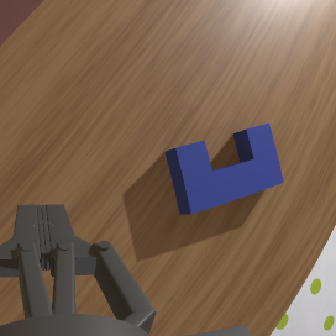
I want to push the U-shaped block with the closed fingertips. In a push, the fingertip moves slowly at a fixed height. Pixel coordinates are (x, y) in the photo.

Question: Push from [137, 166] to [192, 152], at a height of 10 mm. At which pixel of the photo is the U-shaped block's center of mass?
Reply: [228, 171]

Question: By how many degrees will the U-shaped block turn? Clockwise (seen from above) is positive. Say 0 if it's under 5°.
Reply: 6
